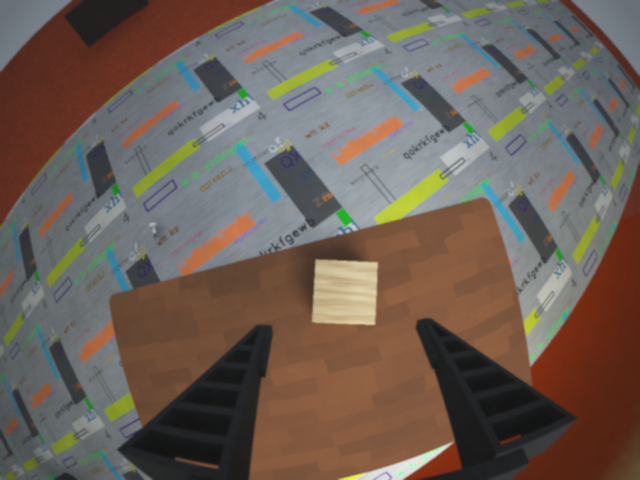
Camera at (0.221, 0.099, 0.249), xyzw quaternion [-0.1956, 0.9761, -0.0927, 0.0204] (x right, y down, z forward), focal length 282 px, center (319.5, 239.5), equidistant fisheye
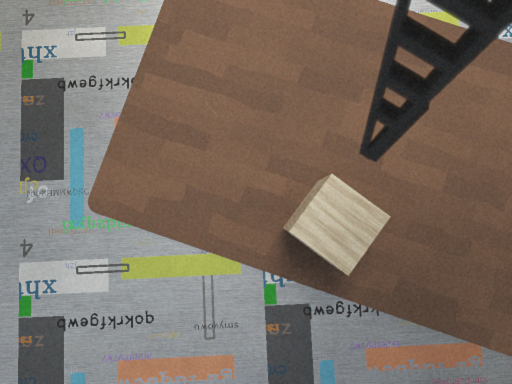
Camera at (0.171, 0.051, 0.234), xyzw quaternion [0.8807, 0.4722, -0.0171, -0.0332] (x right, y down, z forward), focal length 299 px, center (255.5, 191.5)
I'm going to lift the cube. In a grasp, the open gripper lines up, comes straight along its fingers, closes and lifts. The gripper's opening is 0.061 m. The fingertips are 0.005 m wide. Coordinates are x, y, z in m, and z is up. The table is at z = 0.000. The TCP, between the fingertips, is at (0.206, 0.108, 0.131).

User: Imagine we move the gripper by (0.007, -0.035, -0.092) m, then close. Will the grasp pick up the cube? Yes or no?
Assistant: Yes

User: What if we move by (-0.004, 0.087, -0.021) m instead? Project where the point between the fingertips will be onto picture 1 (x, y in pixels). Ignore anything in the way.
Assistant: (285, 463)

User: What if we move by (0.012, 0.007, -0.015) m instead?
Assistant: (314, 329)

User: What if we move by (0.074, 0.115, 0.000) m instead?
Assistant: (131, 448)

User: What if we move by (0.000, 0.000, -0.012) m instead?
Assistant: (343, 324)
